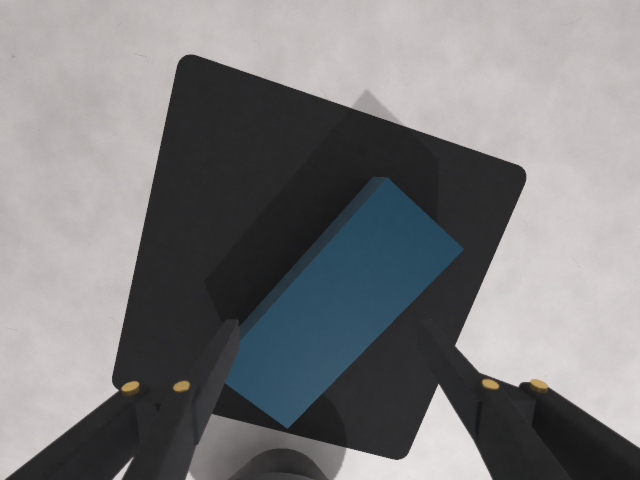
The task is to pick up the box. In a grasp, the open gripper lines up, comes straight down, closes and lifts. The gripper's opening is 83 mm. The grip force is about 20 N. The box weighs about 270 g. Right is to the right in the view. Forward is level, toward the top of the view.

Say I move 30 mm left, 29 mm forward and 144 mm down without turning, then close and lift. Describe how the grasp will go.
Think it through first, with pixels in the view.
Open fingertips: (239, 223) and (333, 224)
Their height above the table: 23 mm
Way in: a finger hits the box at (336, 239).
Answer: A finger hits the box on the way in.
